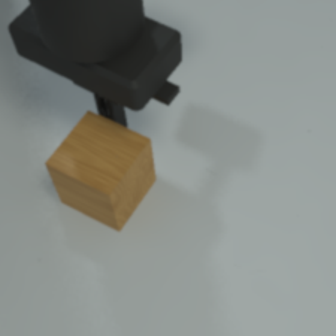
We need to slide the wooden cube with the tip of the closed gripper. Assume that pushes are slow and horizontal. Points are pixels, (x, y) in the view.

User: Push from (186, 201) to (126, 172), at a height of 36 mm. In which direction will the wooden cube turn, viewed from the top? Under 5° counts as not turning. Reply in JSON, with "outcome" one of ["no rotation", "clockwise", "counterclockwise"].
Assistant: {"outcome": "no rotation"}
